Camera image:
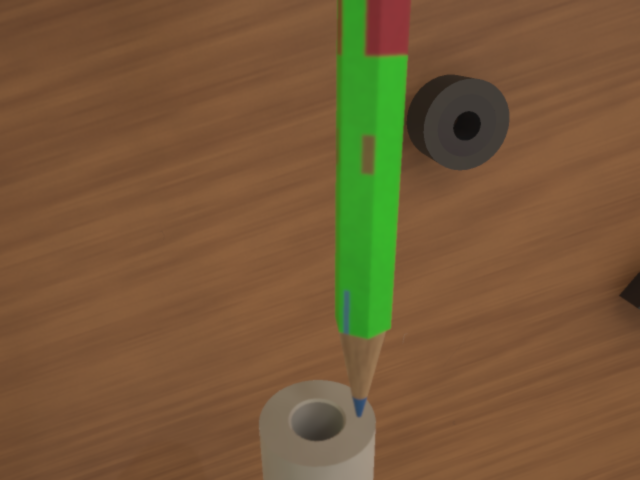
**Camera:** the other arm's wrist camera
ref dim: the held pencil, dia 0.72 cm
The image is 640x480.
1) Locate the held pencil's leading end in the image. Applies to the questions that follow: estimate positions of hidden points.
[358, 415]

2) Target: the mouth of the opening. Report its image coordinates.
[317, 418]

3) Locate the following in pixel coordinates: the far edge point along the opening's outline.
[318, 400]

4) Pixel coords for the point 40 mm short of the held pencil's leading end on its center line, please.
[369, 110]

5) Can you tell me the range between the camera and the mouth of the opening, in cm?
7.9 cm

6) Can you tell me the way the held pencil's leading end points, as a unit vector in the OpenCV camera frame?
[0.01, 0.91, 0.40]

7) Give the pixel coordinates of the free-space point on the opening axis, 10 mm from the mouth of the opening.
[316, 364]

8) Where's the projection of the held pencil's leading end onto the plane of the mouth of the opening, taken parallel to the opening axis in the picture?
[358, 450]

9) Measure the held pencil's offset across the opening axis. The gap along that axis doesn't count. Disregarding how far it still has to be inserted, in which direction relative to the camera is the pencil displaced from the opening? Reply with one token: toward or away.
toward

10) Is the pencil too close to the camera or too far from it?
Too close

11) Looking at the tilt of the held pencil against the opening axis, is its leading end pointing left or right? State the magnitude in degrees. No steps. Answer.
0°

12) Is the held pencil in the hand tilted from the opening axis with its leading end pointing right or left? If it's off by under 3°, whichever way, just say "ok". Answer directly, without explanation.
ok

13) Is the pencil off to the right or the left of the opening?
It's off to the right.
